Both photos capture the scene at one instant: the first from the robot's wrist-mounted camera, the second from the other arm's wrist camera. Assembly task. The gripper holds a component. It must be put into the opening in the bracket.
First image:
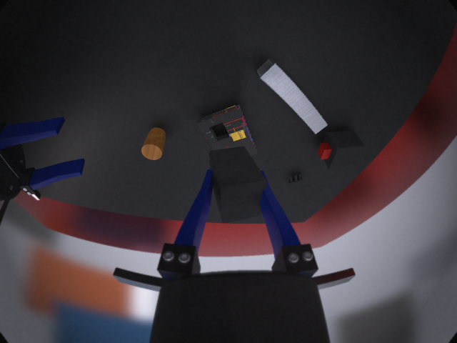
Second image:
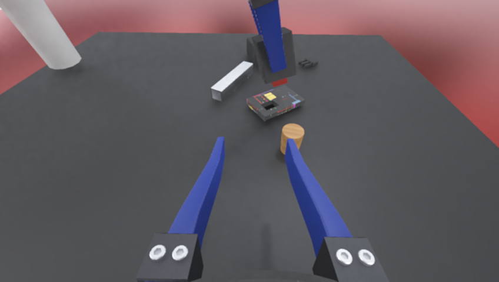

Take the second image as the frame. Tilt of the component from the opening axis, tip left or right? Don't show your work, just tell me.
right

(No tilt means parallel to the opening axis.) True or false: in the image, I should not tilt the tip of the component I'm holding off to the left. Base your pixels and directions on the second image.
False

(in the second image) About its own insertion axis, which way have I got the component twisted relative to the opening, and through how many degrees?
Clockwise, through 22 degrees.

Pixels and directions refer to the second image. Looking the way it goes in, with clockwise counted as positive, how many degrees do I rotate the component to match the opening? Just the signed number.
-22

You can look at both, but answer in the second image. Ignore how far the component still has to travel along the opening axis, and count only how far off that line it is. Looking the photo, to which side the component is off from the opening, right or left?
Right

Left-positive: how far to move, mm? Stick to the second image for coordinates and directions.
10.2 mm

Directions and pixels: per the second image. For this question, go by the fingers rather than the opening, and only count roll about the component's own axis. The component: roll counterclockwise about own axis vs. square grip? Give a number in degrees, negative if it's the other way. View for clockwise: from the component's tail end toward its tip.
2

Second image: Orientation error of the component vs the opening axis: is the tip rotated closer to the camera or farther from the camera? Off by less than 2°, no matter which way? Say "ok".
closer

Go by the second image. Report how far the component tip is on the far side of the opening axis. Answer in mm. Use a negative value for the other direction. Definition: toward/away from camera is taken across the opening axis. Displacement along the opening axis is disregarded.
7.6

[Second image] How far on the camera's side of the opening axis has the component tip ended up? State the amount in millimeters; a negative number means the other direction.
-7.6
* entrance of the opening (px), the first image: (219, 132)
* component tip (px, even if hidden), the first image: (224, 159)
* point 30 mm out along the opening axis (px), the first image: (220, 150)
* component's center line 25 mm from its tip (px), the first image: (231, 174)
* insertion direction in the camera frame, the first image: [-0.07, -0.77, 0.63]
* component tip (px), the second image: (279, 83)
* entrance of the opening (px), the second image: (269, 104)
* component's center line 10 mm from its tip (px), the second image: (278, 76)
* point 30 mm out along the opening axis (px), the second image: (271, 86)
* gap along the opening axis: 31.1 mm
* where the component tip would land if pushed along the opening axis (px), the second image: (277, 102)
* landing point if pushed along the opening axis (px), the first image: (223, 140)

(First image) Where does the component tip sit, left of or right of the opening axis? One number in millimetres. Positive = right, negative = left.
3.6

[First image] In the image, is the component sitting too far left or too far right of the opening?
Right
